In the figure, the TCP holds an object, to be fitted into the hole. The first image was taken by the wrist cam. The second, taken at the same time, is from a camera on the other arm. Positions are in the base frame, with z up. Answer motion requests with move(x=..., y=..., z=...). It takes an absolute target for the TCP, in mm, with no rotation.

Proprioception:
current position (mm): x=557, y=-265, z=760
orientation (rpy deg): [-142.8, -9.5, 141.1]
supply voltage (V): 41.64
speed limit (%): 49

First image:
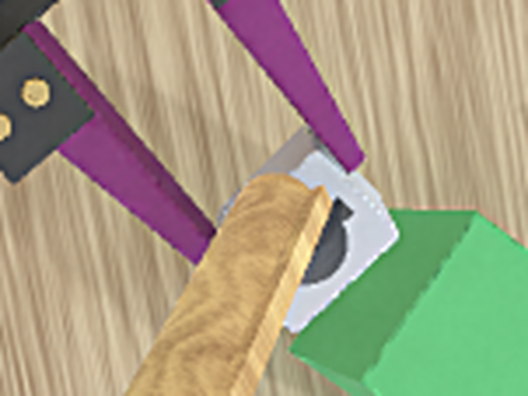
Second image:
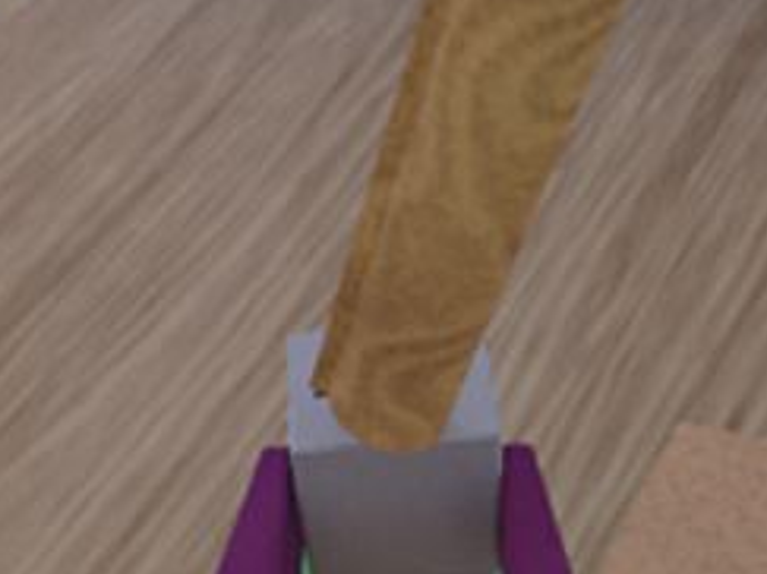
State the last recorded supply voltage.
41.64 V
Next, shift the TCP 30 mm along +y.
move(x=557, y=-235, z=760)
